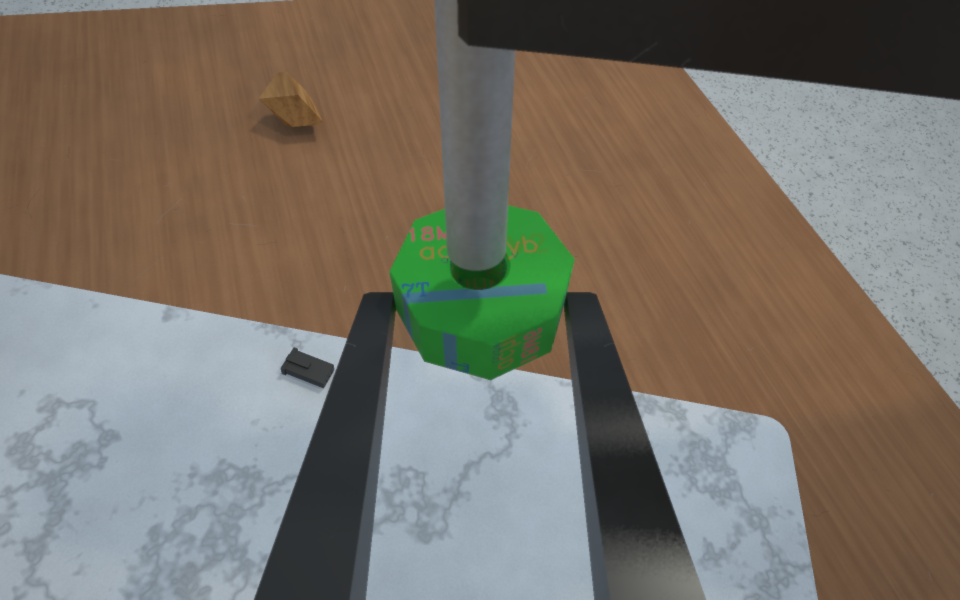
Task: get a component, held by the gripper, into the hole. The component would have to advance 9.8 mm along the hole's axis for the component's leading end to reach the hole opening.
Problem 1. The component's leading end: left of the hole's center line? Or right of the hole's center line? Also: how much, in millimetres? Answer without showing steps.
0 mm
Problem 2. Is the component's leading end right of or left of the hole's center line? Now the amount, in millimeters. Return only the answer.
0 mm
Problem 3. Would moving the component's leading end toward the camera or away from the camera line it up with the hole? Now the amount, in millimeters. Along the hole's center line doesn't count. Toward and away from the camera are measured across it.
Away, 4 mm
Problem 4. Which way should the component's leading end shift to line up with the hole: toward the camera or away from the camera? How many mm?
Away, 4 mm
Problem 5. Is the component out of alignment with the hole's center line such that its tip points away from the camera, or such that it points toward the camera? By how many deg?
Toward, 7°
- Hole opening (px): (478,264)
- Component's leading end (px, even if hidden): (476,251)
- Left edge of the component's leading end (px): (450,251)
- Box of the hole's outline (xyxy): [449, 242, 507, 288]
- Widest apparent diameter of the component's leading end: 53 px
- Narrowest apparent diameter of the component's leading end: 36 px
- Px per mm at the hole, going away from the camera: 3.5
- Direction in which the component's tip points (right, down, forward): [0.00, 0.67, 0.75]
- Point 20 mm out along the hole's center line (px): (479,203)
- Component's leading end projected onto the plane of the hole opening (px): (476,279)
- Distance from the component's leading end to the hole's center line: 4 mm
